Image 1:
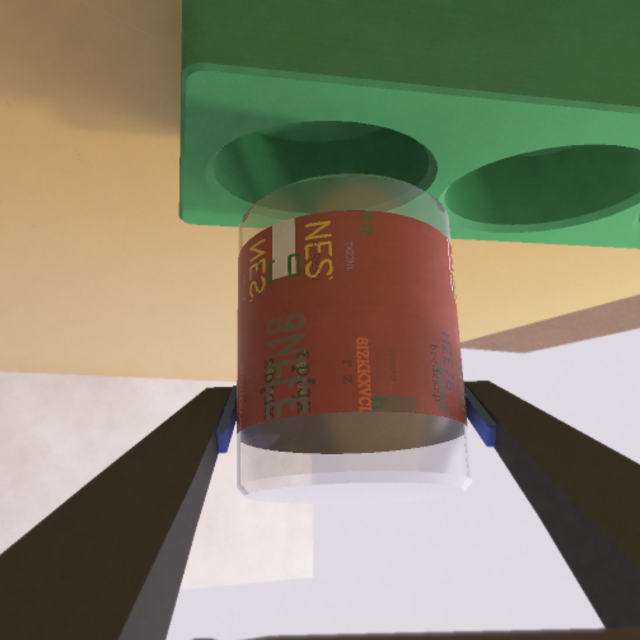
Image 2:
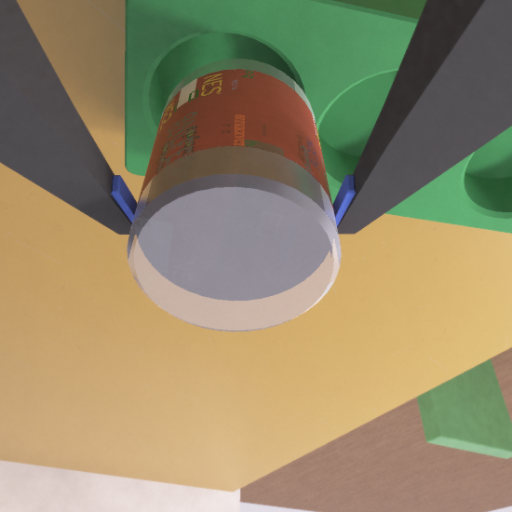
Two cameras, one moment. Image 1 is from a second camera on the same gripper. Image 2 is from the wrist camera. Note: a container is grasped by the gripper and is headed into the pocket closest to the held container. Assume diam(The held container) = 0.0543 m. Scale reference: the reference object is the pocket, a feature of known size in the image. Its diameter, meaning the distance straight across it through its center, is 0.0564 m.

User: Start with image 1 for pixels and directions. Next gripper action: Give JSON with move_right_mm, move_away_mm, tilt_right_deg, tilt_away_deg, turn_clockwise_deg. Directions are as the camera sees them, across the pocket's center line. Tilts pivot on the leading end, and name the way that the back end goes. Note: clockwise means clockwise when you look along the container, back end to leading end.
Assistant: {"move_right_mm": -5.4, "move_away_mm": -0.9, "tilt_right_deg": -1, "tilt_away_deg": 8, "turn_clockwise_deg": 0}
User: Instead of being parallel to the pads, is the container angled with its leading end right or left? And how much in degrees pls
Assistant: 0°
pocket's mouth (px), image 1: (321, 179)
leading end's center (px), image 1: (342, 227)
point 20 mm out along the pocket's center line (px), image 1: (322, 252)
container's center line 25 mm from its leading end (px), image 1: (346, 317)
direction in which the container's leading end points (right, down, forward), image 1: [-0.02, -0.96, 0.28]
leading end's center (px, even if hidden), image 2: (238, 134)
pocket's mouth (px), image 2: (224, 110)
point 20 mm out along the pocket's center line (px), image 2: (222, 144)
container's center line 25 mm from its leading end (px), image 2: (237, 173)
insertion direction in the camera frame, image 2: [0.01, -0.79, 0.62]
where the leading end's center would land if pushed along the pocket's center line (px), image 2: (239, 112)
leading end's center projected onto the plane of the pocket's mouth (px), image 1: (341, 180)
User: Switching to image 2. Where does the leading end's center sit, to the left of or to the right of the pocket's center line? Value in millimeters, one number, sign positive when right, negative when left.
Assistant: +5.4
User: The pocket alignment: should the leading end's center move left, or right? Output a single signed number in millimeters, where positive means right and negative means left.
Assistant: -5.4
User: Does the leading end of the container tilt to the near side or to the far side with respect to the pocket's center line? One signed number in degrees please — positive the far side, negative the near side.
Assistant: +8
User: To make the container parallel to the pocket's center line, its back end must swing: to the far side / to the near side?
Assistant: far side
